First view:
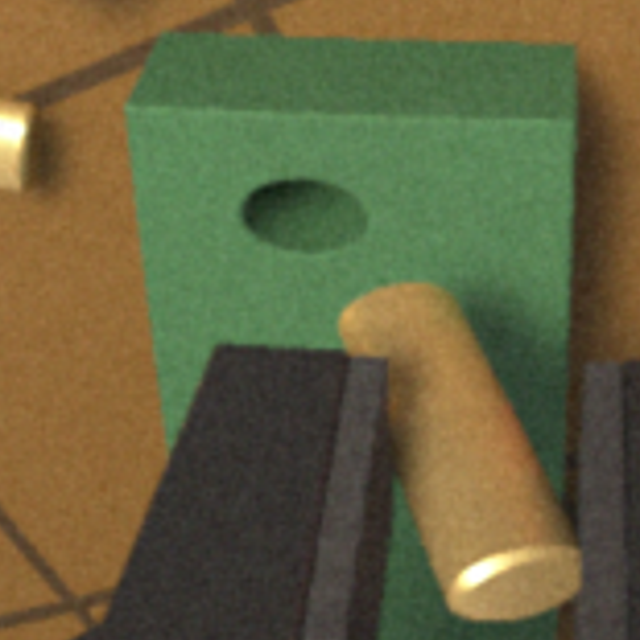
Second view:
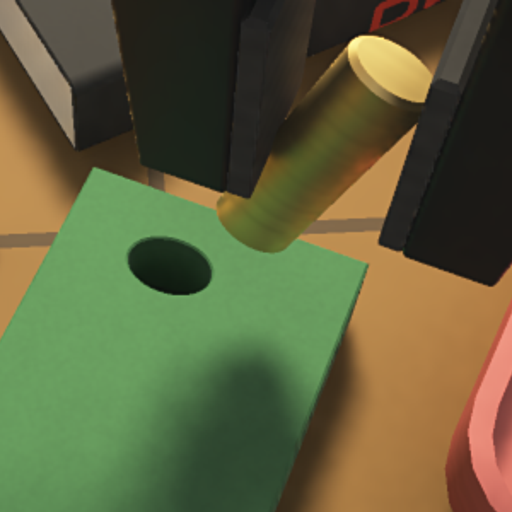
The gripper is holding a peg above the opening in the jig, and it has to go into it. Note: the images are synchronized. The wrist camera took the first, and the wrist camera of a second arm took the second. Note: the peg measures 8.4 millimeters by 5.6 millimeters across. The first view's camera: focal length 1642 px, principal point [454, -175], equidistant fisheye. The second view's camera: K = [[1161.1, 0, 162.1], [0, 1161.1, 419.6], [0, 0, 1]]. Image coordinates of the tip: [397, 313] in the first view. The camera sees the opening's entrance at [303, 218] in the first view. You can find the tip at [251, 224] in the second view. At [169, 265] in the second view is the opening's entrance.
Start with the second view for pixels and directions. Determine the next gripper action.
Swing the peg's back end 19° to the left and 6° further from the camera, pivoting on its tip. Move the peg 8 mm to the left and 2 mm further from the camera. Then slide it straight in.
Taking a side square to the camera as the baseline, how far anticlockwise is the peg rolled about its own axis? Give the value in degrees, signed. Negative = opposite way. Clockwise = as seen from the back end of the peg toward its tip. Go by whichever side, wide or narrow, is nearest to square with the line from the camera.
16
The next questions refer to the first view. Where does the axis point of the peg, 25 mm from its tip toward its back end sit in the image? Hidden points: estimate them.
[508, 557]
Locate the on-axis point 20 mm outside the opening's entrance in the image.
[259, 383]
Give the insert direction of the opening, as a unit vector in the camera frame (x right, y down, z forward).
[0.07, -0.33, 0.94]
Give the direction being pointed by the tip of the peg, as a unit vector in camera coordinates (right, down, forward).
[-0.28, -0.32, 0.91]
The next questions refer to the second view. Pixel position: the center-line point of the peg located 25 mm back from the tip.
[379, 89]
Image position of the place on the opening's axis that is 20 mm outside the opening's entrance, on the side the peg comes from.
[176, 149]
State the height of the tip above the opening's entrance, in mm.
12 mm
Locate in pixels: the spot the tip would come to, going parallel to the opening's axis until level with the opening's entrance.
[240, 288]
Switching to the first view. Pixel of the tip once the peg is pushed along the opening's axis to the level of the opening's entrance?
[412, 219]
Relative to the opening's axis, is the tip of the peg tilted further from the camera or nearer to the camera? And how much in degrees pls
further, 4°
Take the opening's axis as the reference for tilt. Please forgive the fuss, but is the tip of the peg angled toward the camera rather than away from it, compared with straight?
No
